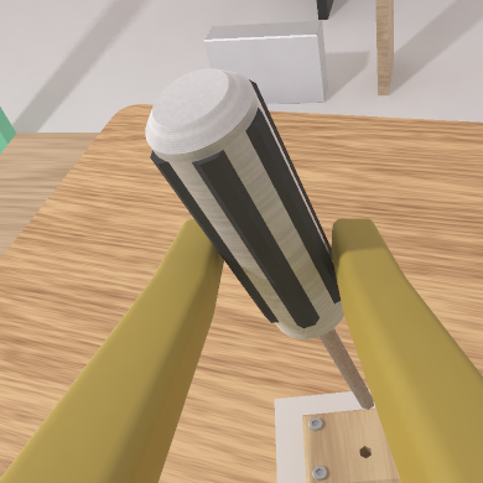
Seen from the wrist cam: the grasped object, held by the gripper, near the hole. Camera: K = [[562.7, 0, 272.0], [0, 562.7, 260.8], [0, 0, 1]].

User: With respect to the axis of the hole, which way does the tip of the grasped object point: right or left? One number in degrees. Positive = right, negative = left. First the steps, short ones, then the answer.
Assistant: Tip at (367, 403)
50 mm back along its center line: (327, 333)
If it were straight, that would be at (361, 318)
The difference has a component of 35.2 px left
At about 3.74 px/mm, that's 35.2 / 3.74 = 9.4 mm
Its rear end leans asin(9.4 / 50) = 11° that way, so its tip points right
=> 11

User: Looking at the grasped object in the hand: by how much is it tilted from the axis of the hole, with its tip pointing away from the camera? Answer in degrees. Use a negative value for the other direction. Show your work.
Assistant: Tip at (367, 403)
50 mm back along its center line: (327, 333)
If it were straight, that would be at (361, 318)
The difference has a component of 10.7 px toward the camera
At about 3.11 px/mm, that's 10.7 / 3.11 = 3.4 mm
Its rear end leans asin(3.4 / 50) = 4° that way, so its tip points away from the camera
=> 4

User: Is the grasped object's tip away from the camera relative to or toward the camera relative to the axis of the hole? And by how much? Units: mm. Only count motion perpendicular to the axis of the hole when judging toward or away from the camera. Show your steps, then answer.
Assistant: Tip at (367, 403), hole at (365, 452)
Gap along the axis ≈ 41.1 mm
Pushed straight in, it lands at (371, 451)
Its miss has a component of 0.2 px away from the camera
Scale that way ≈ 2.52 px/mm
Offset = 0.2 / 2.52 = 0.1 mm
=> 0.1 mm away

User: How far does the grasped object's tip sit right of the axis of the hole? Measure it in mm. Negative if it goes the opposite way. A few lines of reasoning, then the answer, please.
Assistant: Tip at (367, 403), hole at (365, 452)
Gap along the axis ≈ 41.1 mm
Pushed straight in, it lands at (371, 451)
Its miss has a component of 5.8 px right
Scale that way ≈ 2.59 px/mm
Offset = 5.8 / 2.59 = 2.2 mm
=> 2.2
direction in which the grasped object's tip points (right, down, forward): [0.34, 0.57, 0.75]
